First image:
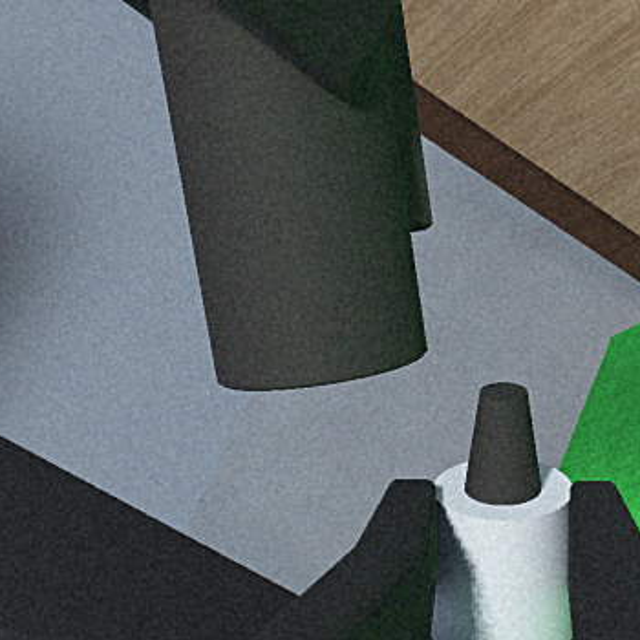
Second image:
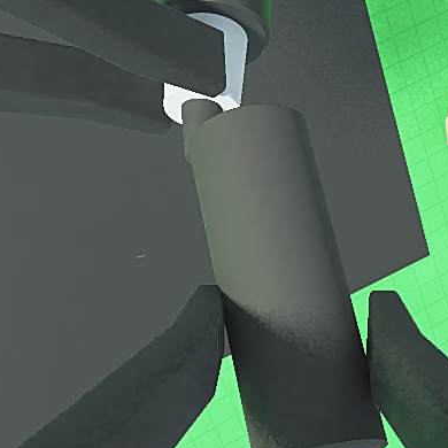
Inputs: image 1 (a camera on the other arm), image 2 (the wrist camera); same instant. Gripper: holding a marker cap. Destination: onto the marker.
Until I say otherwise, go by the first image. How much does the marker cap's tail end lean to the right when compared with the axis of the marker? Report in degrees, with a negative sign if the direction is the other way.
-7
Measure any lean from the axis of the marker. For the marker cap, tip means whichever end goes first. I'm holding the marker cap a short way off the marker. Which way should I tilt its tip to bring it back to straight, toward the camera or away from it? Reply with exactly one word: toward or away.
away
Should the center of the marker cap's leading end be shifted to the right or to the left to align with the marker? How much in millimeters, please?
right, 16.4 mm
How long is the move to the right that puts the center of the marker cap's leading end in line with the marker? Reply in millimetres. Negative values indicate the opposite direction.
16.4
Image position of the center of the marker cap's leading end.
[323, 366]
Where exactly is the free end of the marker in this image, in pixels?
[503, 391]
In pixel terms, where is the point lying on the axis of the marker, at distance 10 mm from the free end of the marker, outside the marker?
[504, 288]
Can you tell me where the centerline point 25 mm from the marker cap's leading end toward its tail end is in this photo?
[277, 85]
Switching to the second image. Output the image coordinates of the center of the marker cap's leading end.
[247, 135]
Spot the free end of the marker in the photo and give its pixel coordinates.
[198, 159]
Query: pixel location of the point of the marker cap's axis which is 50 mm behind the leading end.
[317, 439]
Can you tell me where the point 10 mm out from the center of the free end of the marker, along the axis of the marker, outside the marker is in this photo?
[194, 211]
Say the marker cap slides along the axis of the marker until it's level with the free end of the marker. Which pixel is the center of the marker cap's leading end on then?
[248, 119]
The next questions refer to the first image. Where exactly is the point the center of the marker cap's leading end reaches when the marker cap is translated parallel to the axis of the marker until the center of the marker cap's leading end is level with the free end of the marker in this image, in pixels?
[324, 395]
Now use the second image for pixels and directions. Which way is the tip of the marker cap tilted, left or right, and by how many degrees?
Left, 14 degrees
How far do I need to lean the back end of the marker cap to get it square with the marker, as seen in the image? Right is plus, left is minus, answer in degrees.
-14°
